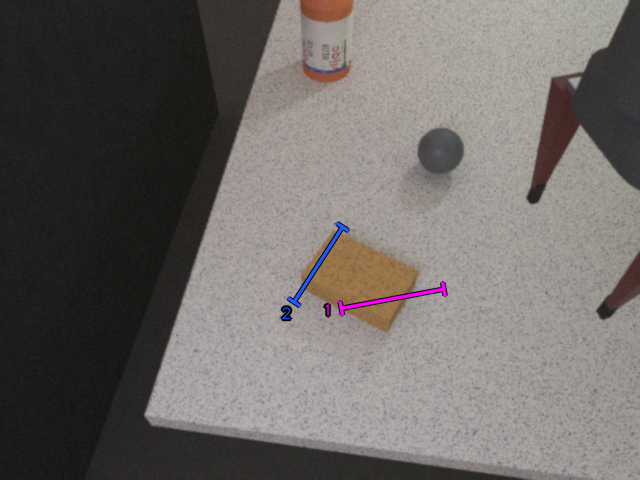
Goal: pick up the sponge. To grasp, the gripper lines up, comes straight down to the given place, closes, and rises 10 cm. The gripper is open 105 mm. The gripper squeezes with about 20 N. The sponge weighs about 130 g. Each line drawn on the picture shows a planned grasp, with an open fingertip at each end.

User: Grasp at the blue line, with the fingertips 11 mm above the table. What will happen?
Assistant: It's held firmly, and lifts cleanly.
